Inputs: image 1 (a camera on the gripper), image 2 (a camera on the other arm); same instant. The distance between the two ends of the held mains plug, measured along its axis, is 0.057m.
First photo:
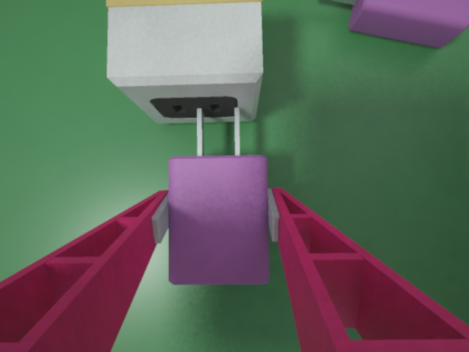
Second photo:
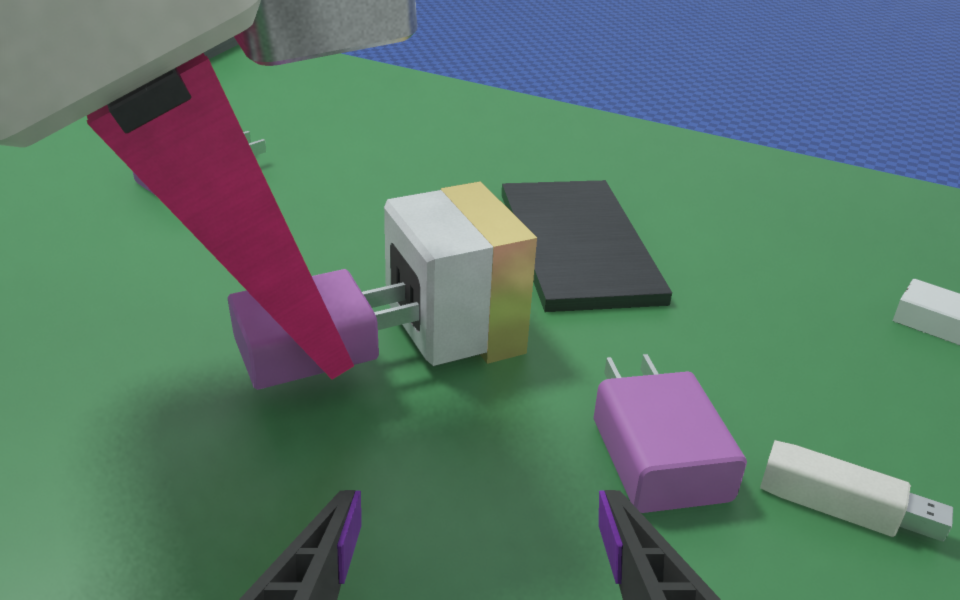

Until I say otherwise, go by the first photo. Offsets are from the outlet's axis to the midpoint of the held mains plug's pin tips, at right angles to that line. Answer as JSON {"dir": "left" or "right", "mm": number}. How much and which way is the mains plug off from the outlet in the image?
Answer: {"dir": "right", "mm": 7.5}
